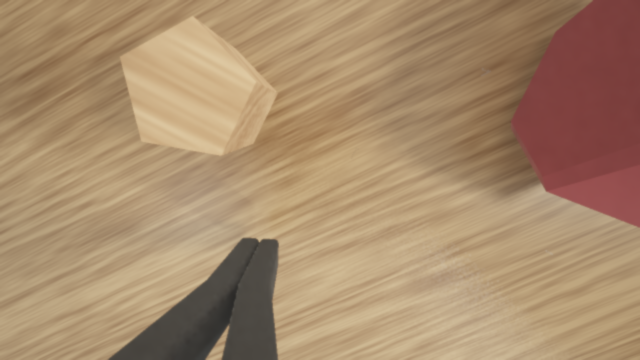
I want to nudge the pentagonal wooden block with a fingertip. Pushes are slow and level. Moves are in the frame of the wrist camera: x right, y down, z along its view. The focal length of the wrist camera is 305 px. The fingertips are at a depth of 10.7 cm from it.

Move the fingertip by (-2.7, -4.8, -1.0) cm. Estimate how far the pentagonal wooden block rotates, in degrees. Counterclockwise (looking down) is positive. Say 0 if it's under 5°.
-30

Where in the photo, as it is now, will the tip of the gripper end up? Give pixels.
(169, 110)

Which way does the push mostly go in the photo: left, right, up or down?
up

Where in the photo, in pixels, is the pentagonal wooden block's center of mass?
(212, 96)

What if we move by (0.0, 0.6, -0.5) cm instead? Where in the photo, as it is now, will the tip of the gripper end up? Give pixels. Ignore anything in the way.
(256, 275)

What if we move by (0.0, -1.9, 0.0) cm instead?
(259, 198)

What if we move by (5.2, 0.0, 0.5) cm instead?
(403, 250)

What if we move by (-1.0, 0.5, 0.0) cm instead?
(230, 267)
